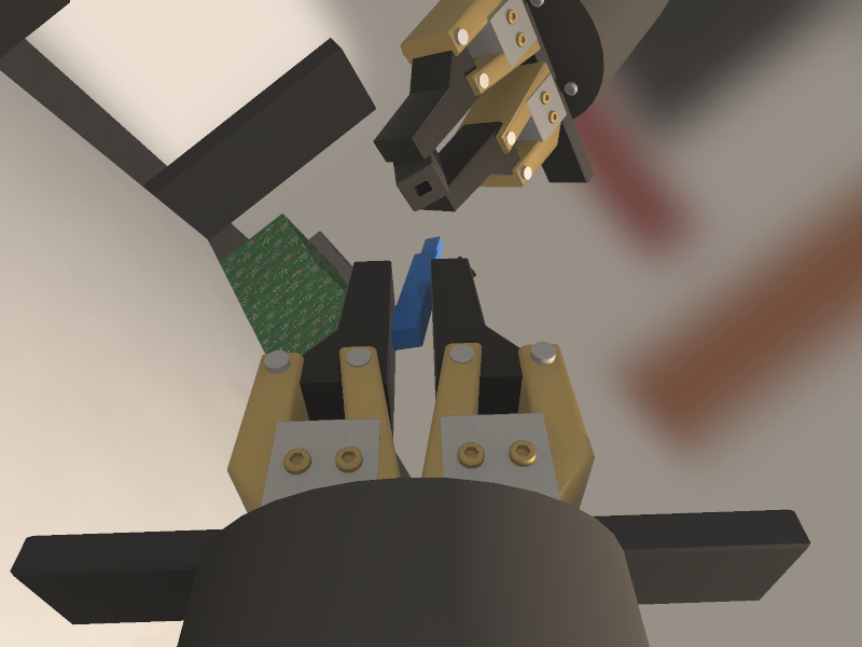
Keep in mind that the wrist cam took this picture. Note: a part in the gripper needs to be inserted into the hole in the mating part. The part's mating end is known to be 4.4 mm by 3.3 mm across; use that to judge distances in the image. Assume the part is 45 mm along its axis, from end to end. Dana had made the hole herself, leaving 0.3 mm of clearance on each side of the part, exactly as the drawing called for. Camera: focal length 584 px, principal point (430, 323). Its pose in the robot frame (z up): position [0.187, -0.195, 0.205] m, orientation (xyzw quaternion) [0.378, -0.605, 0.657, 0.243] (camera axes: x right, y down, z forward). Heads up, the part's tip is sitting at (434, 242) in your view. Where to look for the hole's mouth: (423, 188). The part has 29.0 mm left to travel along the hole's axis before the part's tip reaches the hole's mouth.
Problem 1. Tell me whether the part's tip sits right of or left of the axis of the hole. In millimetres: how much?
0.0 mm
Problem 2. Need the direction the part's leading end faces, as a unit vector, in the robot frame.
[0.52, -0.72, 0.45]
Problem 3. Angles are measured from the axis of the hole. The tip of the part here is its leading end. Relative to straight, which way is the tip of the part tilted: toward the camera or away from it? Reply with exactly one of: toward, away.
away
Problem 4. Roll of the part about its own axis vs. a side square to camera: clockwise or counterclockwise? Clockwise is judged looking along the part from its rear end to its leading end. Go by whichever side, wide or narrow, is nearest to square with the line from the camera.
Counterclockwise
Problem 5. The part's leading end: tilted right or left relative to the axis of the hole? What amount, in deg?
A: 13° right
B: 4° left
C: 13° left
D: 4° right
A
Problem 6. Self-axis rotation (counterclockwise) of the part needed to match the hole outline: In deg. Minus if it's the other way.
+12
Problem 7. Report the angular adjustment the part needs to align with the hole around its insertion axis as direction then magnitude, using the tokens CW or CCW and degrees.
CCW 12
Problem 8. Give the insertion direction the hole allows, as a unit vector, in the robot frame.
[0.71, -0.63, 0.29]
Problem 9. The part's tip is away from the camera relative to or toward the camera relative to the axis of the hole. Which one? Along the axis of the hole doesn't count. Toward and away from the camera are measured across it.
Away
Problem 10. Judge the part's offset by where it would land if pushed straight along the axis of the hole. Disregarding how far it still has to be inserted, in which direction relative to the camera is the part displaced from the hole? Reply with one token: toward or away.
away
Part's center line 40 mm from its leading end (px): (409, 325)
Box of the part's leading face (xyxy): [425, 235, 443, 249]
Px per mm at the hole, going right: 3.2
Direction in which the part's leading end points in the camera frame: [0.15, -0.57, 0.81]
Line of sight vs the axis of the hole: 28°
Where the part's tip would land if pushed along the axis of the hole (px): (424, 193)
